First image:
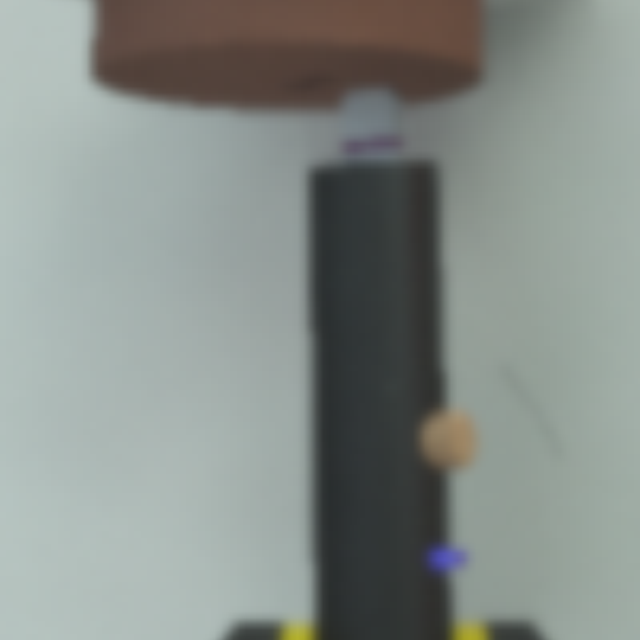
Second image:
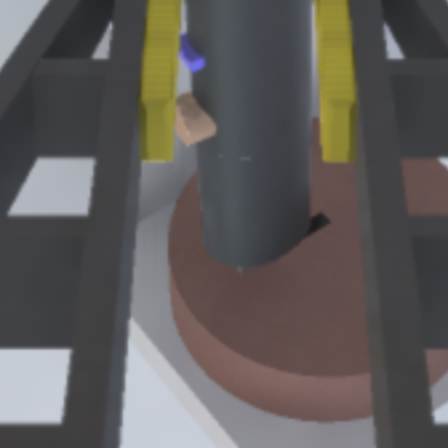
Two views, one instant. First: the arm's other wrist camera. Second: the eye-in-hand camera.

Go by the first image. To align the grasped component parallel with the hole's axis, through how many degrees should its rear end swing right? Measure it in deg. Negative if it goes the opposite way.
-1.3

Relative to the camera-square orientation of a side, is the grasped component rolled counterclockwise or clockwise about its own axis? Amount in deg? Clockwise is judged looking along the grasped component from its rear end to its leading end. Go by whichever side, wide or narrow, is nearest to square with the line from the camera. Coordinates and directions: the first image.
Unclear from this view: somewhere between 3.0° clockwise and 49.0° counterclockwise. A closer look or another angle would help.

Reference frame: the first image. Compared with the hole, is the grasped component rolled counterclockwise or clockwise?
clockwise

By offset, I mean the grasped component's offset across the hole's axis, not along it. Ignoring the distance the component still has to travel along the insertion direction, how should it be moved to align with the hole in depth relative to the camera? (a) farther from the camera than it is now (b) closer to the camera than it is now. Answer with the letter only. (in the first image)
a

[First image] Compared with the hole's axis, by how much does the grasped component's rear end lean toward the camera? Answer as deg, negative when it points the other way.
+0.9
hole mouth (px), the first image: (309, 83)
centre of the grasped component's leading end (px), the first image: (371, 91)
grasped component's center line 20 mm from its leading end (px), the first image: (377, 371)
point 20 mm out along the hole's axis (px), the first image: (308, 355)
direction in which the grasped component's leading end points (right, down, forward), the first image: [-0.02, -0.99, 0.15]
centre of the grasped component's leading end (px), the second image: (258, 264)
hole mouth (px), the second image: (308, 227)
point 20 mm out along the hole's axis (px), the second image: (312, 90)
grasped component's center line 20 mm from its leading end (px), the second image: (253, 129)
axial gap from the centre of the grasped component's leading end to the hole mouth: 1.5 mm
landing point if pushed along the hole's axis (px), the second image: (258, 273)
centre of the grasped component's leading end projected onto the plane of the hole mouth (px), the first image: (371, 70)
